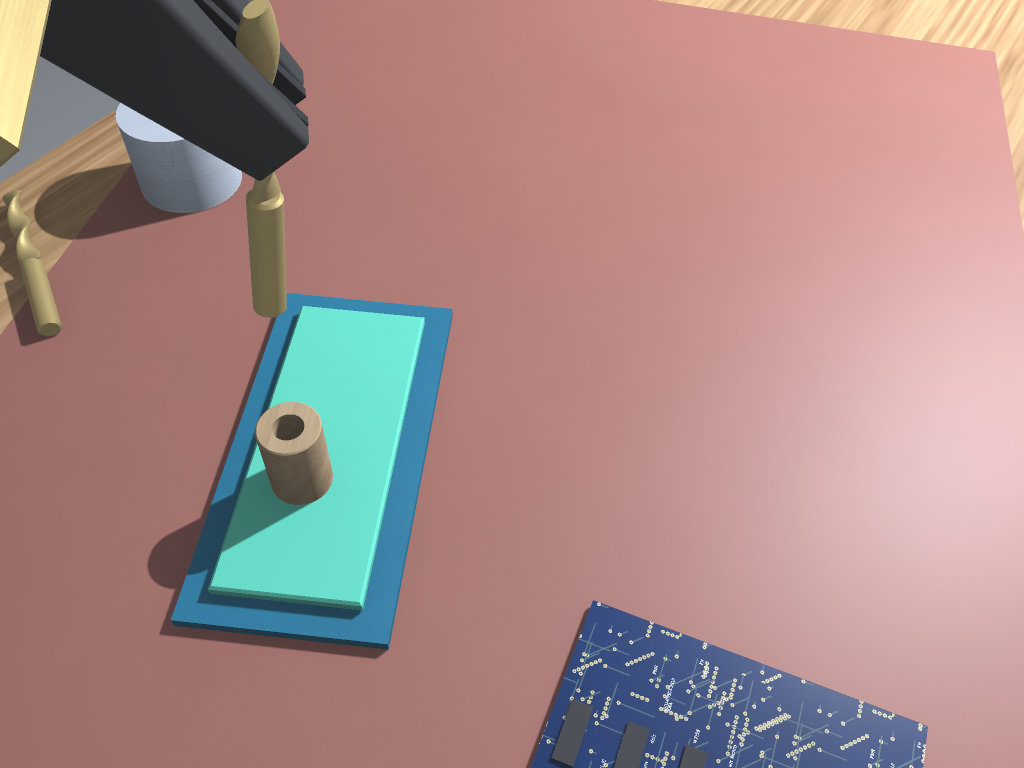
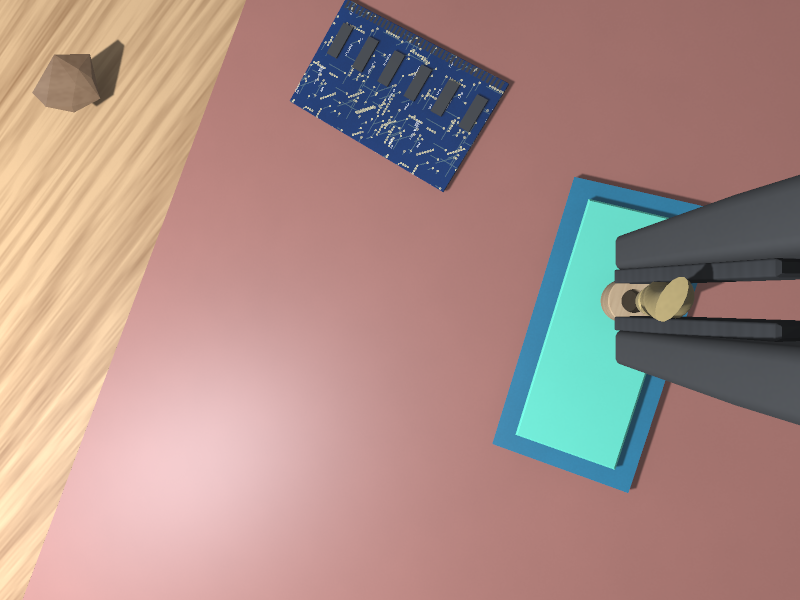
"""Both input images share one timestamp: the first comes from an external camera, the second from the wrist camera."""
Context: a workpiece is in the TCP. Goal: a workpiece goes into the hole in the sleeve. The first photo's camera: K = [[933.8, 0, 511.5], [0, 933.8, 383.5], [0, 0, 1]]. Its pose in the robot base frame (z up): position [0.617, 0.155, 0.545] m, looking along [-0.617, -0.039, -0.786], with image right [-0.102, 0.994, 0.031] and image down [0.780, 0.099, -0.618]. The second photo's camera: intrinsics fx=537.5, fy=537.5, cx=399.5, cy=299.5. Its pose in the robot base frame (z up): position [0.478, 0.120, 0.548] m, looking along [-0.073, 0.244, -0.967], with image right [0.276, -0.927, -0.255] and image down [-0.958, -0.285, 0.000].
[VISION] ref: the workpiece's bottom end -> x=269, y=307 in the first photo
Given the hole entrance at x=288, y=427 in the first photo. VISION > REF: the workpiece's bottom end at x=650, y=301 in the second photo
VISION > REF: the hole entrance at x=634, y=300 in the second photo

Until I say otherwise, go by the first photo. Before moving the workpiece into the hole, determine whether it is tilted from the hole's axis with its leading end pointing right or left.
Left
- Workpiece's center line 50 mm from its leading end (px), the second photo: x=662, y=300
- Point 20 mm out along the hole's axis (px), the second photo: x=645, y=301
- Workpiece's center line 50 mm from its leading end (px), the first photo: x=260, y=111
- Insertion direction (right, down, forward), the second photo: [0.25, 0.00, 0.97]
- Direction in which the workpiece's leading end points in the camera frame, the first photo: [-0.17, 0.62, 0.76]
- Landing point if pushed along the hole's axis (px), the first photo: x=299, y=425
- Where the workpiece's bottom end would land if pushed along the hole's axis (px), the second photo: x=625, y=301
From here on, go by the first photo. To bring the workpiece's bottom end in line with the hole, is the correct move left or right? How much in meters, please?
Left, 0.003 m
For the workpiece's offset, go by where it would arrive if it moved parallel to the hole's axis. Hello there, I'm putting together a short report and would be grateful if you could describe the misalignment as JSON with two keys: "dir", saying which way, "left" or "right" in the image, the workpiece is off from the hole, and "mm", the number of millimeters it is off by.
{"dir": "right", "mm": 3}
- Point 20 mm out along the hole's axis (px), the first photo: x=274, y=377
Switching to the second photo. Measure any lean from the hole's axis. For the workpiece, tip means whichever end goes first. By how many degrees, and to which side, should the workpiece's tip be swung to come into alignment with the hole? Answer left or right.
7.9 degrees, left
